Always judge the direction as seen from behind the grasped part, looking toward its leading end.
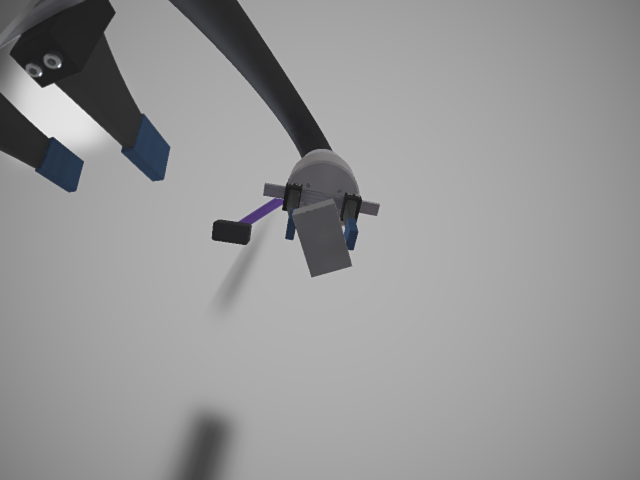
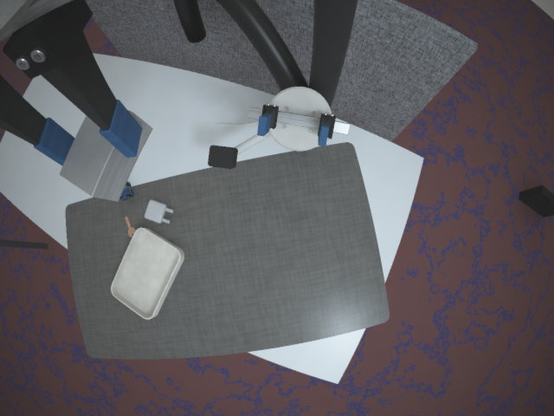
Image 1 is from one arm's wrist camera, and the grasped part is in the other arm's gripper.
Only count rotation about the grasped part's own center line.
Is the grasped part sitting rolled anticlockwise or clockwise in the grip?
clockwise
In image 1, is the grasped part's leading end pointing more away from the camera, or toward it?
toward
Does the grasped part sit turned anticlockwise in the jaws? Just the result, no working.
no
